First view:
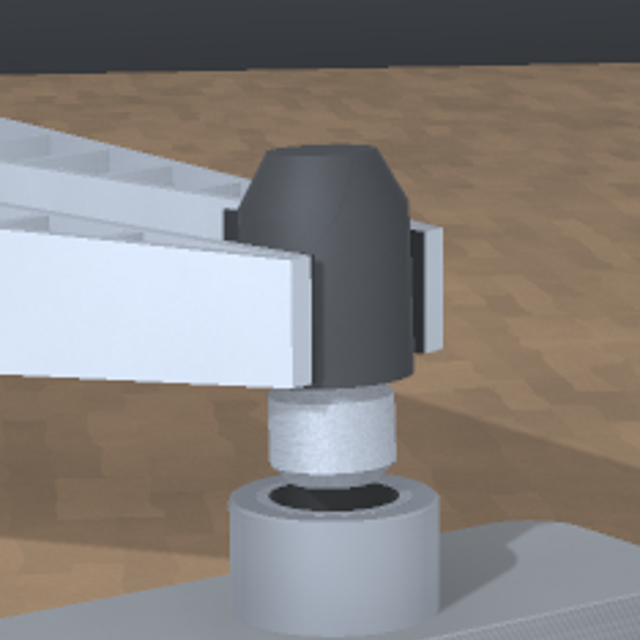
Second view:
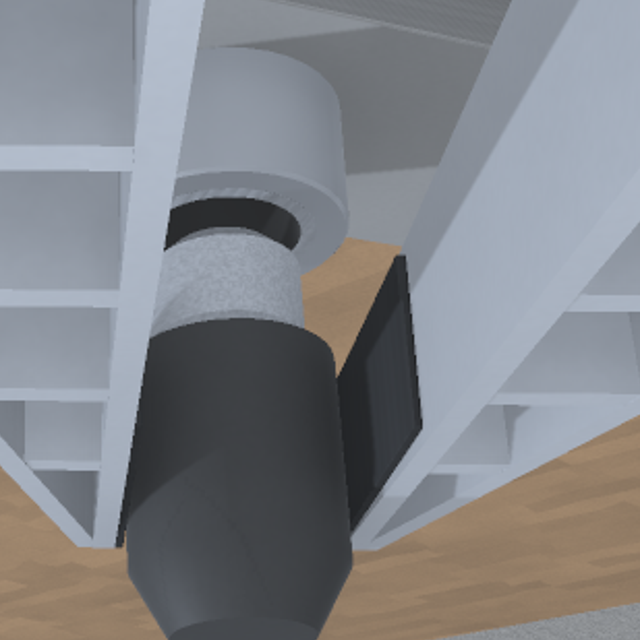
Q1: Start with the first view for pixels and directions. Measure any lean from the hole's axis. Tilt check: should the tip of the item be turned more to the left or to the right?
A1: left
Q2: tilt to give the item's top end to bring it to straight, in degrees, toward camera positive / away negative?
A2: +1.8°
